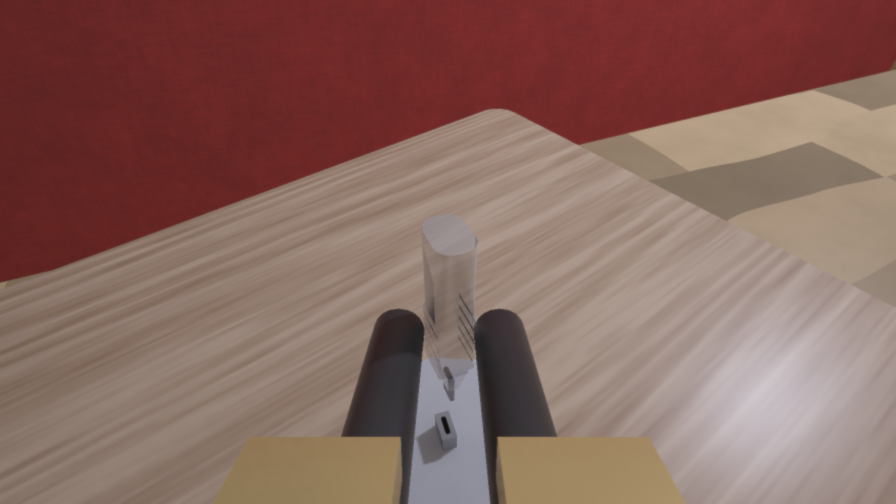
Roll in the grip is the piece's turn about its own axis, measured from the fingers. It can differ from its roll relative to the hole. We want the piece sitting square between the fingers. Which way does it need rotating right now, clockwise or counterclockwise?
It needs rotating clockwise, by 23°.
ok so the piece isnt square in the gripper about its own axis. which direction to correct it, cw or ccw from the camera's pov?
cw
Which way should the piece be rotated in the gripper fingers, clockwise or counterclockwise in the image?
Clockwise
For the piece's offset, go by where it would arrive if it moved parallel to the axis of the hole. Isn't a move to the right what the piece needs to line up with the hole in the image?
No
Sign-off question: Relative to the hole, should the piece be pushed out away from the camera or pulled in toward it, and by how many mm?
In toward the camera, 4 mm
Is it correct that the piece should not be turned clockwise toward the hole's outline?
No
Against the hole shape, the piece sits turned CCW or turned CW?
CCW
